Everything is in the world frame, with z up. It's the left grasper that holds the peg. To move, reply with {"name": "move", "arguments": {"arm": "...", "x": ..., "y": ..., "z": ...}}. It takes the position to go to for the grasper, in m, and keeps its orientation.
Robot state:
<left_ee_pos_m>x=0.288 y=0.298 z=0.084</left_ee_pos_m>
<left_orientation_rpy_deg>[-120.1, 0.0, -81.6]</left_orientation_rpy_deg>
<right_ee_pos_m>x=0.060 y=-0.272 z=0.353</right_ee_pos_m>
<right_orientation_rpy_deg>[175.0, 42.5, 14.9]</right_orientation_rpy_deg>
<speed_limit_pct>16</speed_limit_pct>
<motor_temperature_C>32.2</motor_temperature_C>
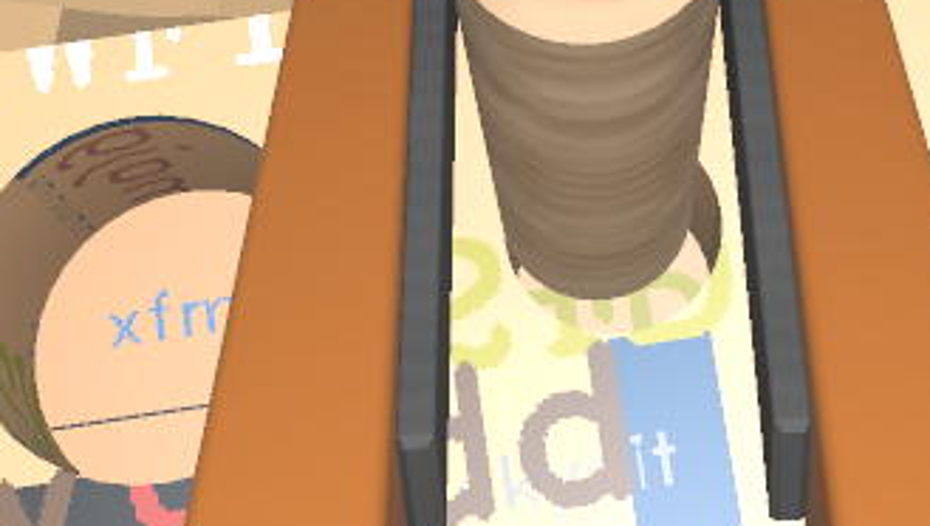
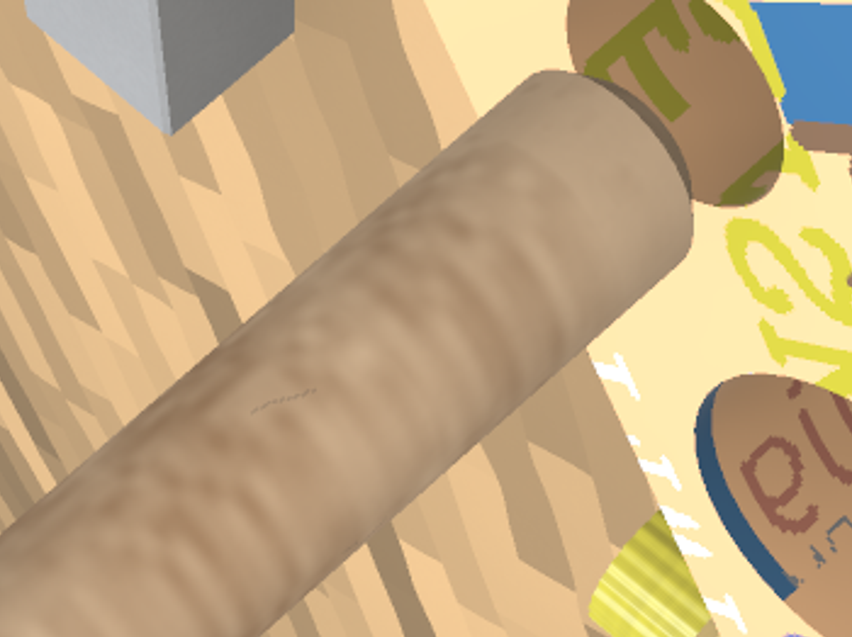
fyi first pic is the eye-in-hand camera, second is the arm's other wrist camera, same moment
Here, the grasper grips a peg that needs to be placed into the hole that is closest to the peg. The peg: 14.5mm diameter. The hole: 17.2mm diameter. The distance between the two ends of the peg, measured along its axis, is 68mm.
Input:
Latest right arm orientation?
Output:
[175.0, 42.5, 14.9]
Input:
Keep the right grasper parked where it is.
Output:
{"name": "move", "arguments": {"arm": "right", "x": 0.060, "y": -0.272, "z": 0.353}}
